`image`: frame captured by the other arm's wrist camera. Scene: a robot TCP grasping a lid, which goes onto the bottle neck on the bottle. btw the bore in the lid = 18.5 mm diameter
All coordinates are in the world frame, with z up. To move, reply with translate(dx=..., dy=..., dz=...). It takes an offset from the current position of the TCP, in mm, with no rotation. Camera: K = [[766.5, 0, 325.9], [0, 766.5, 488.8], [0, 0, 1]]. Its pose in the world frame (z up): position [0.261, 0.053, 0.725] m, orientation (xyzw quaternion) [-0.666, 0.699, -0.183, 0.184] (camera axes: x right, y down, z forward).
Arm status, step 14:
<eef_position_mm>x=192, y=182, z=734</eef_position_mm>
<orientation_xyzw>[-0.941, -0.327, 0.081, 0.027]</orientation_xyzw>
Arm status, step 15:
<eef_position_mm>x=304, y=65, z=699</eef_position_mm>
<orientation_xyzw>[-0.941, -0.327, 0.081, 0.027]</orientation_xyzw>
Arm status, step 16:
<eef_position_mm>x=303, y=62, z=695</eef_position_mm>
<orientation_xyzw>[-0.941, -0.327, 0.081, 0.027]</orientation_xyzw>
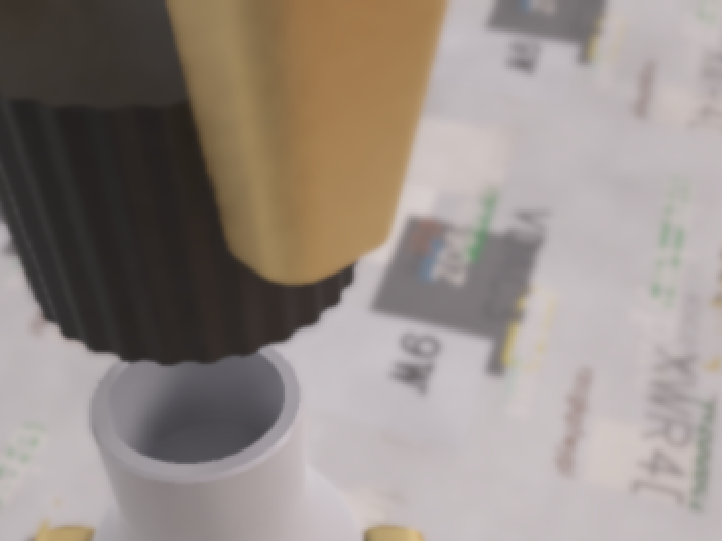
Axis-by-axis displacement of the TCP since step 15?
x=-1, y=-3, z=-4
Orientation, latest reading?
[-0.941, -0.327, 0.081, 0.027]
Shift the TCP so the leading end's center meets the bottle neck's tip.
translate(dx=-3, dy=2, dz=-11)
